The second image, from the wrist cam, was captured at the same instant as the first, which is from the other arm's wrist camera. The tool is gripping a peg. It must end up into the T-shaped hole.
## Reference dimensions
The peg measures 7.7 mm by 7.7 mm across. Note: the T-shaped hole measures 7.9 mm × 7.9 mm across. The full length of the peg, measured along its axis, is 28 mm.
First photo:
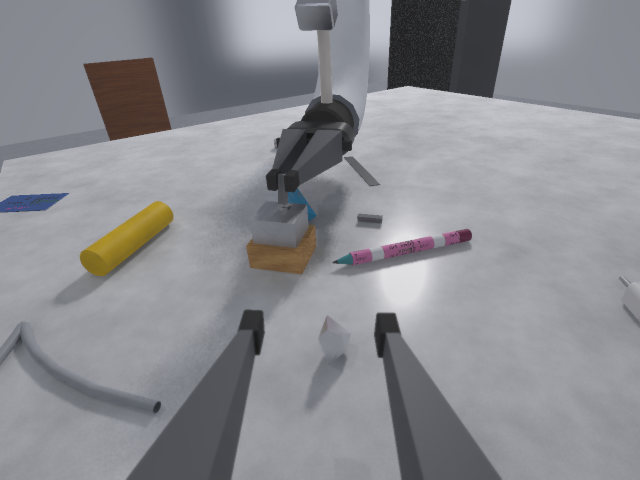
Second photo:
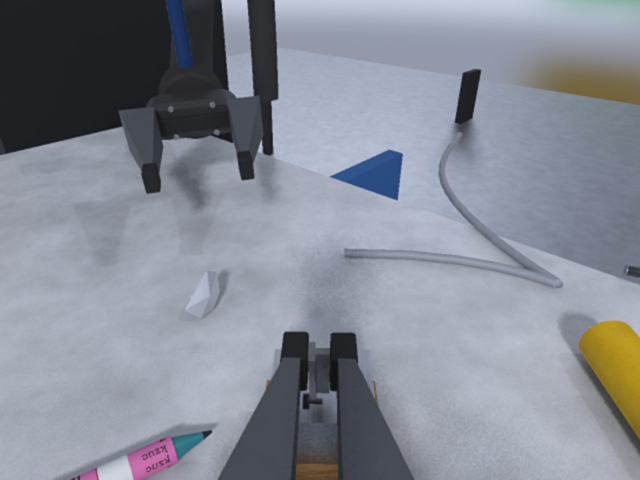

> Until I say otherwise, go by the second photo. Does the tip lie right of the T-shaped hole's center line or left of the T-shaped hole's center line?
Right
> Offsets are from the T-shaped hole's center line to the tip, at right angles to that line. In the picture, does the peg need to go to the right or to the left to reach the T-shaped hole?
It needs to go to the left.
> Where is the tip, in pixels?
[319, 390]
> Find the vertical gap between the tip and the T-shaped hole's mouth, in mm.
4 mm
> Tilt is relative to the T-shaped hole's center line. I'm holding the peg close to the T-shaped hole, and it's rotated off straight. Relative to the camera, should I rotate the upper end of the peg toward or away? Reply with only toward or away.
away
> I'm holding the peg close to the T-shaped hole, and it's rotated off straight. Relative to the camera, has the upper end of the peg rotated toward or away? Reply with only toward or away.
toward
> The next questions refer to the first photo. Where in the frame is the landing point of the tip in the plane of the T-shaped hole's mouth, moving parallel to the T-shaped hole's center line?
[283, 208]
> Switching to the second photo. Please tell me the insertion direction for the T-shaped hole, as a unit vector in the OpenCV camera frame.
[-0.02, 0.86, 0.51]
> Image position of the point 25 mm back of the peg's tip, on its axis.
[319, 355]
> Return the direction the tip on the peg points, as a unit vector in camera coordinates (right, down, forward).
[0.01, 0.72, 0.70]
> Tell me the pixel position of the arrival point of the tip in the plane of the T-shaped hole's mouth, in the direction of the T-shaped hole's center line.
[319, 397]
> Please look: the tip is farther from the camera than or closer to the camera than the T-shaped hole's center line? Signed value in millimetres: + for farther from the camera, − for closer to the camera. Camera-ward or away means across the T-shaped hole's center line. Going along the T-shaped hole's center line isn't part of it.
2
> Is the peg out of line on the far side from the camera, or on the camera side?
On the far side from the camera, 2 mm.
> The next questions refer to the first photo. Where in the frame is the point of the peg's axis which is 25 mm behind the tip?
[282, 177]
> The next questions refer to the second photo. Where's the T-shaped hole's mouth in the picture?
[312, 401]
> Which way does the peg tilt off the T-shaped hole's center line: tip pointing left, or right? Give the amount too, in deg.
Right, 1.3°
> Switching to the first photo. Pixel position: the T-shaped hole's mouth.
[286, 207]
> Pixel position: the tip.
[282, 203]
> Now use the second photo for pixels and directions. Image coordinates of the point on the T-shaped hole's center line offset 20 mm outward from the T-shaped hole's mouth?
[312, 364]
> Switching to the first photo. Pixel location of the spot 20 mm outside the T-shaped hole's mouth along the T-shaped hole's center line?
[284, 187]
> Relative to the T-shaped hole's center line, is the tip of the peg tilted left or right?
Left
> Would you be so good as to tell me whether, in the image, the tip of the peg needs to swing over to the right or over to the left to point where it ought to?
It needs to swing 6.4° over to the right.
